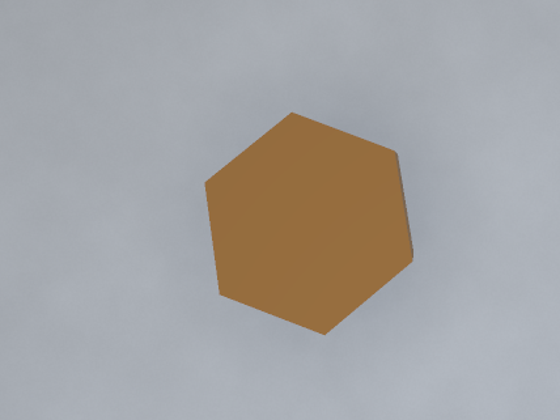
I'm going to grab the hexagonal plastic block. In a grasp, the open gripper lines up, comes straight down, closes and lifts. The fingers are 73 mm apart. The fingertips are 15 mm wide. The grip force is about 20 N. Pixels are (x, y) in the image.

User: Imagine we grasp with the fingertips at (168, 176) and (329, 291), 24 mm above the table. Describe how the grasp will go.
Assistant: A finger hits the hexagonal plastic block on the way in.
